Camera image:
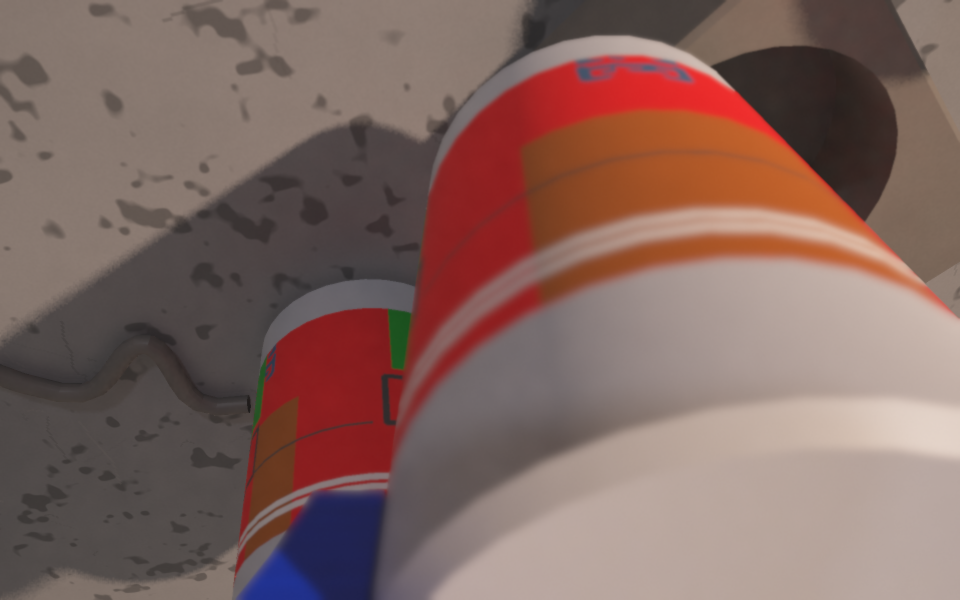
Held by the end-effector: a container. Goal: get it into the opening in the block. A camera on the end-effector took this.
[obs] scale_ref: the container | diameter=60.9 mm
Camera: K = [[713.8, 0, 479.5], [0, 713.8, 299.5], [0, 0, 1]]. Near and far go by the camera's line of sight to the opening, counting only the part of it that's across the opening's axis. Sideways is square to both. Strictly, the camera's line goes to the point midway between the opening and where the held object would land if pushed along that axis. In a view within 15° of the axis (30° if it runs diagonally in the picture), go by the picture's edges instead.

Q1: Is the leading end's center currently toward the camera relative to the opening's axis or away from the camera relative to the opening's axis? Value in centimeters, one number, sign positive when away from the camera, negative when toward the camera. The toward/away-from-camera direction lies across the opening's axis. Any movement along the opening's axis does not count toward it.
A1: -2.35

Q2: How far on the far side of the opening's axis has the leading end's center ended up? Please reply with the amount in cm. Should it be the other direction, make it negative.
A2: -2.35

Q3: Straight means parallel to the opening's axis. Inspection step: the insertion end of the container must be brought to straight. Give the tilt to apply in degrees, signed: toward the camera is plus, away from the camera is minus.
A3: 11°

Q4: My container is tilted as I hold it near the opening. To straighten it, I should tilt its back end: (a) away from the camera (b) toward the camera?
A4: a
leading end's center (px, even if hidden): x=592, y=202
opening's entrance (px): x=742, y=197
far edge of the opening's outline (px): x=788, y=286
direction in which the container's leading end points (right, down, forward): [0.00, -0.55, 0.83]
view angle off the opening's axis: 43°
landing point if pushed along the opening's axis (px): x=585, y=185
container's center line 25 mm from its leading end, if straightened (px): x=633, y=289
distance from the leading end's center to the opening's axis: 3.37 cm
